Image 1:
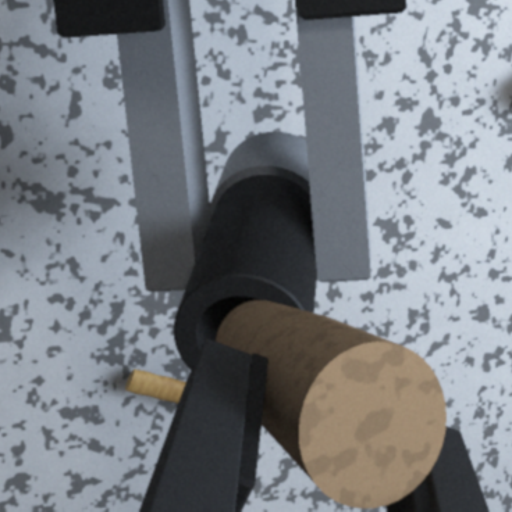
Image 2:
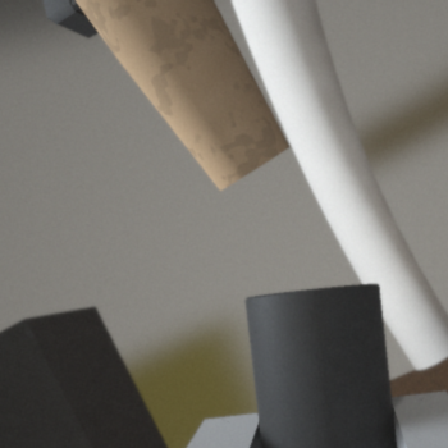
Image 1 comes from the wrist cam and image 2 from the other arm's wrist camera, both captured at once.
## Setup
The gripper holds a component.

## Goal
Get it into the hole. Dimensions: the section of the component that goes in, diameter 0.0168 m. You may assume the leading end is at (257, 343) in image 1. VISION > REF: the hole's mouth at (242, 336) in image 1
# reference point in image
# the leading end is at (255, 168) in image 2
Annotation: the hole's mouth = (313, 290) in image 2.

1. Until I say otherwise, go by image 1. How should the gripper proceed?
Swing the component's rear end 18.0° to the left and 27.2° further from the camera, pivoting on its leading end. Move the component 2.9 mm to the left and 13.8 mm further from the camera. Then slide it straight in.
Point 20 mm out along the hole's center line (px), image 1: (226, 406)
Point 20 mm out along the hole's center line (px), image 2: (301, 188)
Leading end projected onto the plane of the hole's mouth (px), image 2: (269, 293)
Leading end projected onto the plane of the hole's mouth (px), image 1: (270, 276)
